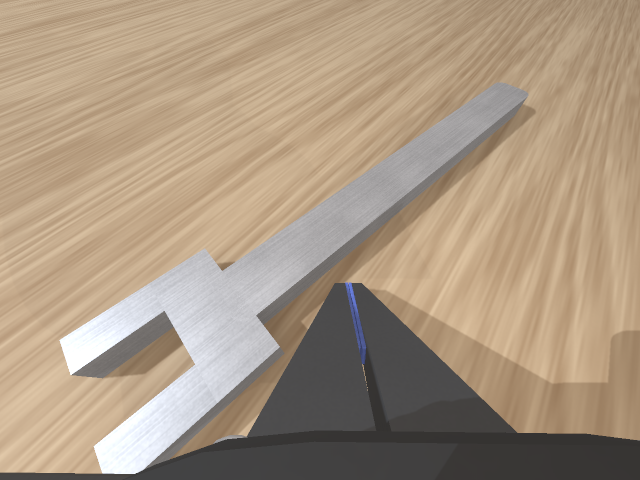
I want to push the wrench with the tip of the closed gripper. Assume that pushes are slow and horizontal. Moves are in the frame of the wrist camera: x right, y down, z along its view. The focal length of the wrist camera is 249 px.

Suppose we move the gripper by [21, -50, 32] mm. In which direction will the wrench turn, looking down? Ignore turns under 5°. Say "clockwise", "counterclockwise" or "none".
none

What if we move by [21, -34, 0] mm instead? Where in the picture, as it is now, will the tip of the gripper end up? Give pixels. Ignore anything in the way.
[406, 193]
